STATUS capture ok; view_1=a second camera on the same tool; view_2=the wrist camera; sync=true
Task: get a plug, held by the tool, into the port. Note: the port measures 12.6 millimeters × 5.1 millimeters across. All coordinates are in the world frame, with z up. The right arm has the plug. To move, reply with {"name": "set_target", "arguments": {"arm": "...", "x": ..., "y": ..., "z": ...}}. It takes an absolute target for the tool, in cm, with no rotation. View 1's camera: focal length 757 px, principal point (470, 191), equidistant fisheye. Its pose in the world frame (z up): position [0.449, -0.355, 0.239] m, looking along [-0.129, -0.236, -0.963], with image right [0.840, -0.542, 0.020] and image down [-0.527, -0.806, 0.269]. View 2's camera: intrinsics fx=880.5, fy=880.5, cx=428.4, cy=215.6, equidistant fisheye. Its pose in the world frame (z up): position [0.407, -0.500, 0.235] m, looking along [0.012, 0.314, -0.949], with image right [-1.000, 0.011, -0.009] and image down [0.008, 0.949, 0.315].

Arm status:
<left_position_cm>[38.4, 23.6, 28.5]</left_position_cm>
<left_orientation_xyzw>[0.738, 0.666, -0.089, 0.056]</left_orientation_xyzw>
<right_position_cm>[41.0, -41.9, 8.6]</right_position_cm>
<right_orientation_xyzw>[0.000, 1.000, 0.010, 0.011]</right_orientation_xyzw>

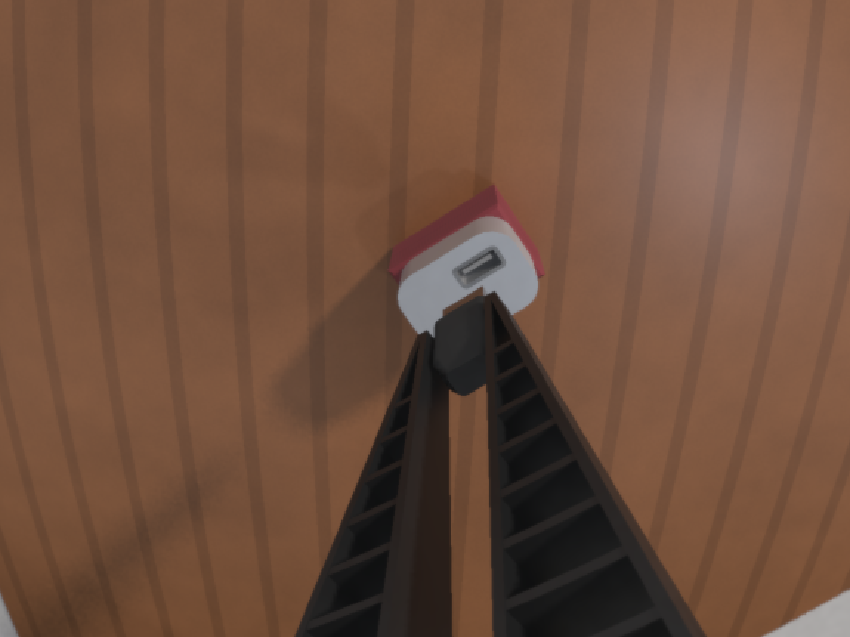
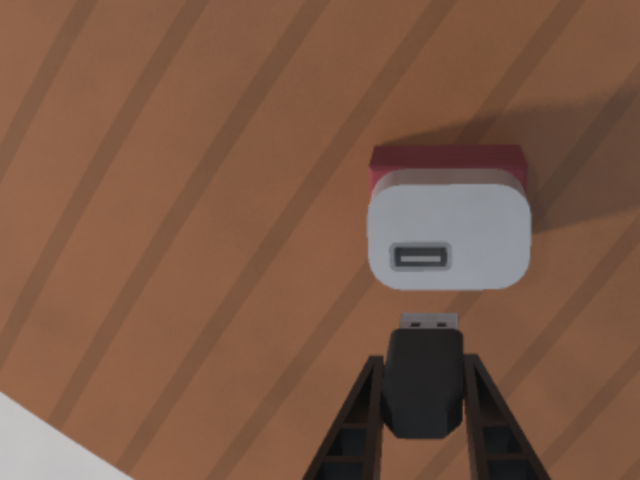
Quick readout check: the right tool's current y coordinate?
-41.9
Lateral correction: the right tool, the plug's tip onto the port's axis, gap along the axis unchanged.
{"name": "set_target", "arguments": {"arm": "right", "x": 41.2, "y": -42.2, "z": 8.6}}
